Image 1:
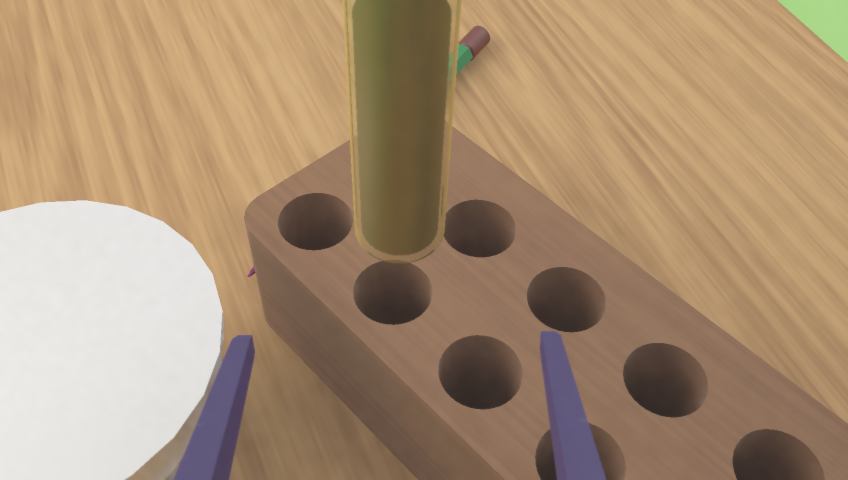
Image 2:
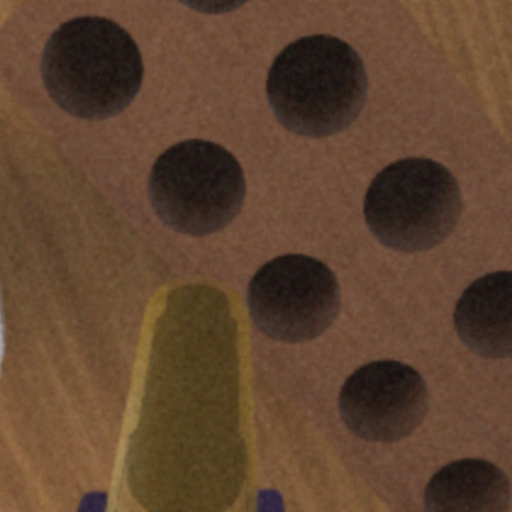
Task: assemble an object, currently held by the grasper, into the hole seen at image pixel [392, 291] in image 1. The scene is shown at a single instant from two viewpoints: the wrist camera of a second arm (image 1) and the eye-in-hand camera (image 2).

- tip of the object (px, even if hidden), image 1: [399, 230]
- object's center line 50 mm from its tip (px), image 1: [401, 32]
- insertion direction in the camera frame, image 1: [-0.03, 0.62, 0.78]
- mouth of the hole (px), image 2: [196, 188]
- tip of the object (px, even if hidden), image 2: [196, 323]
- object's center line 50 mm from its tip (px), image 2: [186, 457]
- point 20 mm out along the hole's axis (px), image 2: [193, 215]
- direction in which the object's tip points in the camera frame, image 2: [0.01, -0.39, 0.92]
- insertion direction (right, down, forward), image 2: [0.01, -0.39, 0.92]
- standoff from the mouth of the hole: 40.4 mm
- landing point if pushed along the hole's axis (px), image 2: [202, 252]
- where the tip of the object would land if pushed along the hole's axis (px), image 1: [398, 336]
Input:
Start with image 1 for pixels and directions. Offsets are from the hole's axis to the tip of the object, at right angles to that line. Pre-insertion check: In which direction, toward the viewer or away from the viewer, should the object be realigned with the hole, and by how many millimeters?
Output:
Away from the viewer, 13.3 mm
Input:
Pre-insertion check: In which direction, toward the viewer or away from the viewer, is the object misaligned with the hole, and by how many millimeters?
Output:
Toward the viewer, 13.3 mm
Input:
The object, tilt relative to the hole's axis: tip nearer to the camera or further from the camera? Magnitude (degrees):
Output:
0°
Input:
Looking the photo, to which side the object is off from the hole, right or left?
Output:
Right
